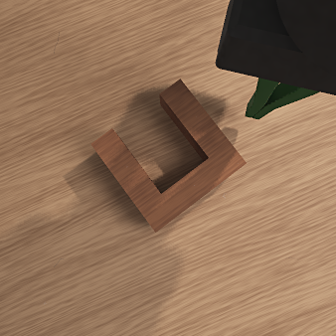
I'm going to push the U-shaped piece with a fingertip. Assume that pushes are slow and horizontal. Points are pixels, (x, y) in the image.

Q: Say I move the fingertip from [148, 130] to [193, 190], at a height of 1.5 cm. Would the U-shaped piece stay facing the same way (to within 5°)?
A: Yes
